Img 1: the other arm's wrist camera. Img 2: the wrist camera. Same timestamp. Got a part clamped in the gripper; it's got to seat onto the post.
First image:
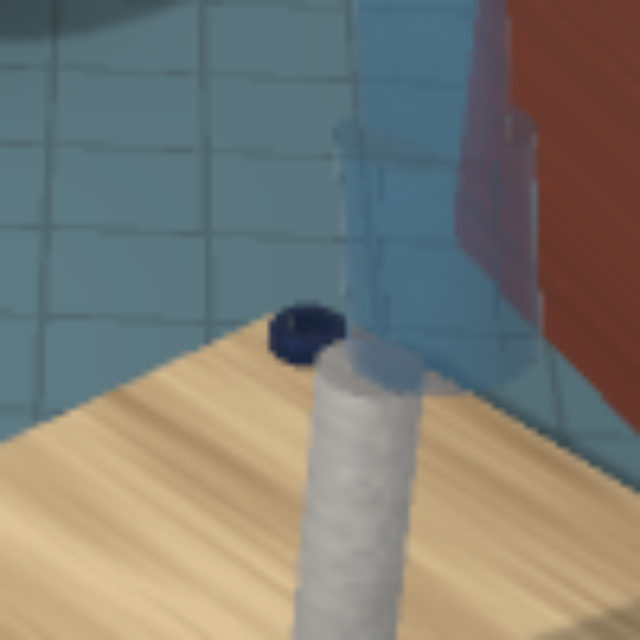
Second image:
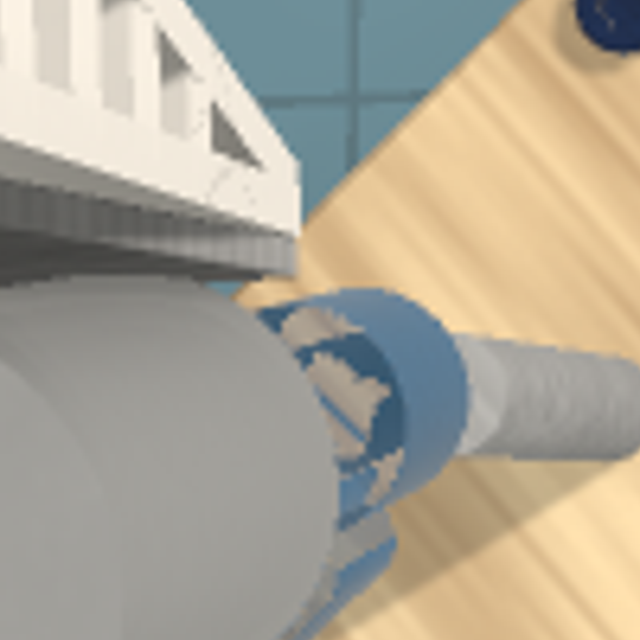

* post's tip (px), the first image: [370, 368]
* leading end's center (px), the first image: [443, 354]
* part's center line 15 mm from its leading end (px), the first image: [434, 128]
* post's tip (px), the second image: [447, 394]
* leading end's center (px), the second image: [364, 396]
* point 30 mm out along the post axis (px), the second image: [220, 373]
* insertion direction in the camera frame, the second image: [0.42, -0.06, 0.90]
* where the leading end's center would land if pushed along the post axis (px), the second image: [371, 396]
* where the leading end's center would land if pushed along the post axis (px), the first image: [442, 369]
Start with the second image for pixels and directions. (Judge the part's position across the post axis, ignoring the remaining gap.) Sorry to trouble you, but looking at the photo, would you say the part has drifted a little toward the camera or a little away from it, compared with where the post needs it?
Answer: away
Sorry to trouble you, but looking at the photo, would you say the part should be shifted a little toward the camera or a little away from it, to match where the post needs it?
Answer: toward
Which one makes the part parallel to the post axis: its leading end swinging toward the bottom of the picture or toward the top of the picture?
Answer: down
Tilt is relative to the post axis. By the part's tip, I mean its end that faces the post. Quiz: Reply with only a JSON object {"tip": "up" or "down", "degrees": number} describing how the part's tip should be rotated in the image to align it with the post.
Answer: {"tip": "down", "degrees": 6}
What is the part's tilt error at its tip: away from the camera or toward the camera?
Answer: The tip is off by 8° away from the camera.
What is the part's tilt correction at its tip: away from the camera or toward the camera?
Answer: The tip needs 8° toward the camera.
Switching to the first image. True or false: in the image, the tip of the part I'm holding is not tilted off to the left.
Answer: True
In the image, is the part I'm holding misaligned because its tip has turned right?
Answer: Yes
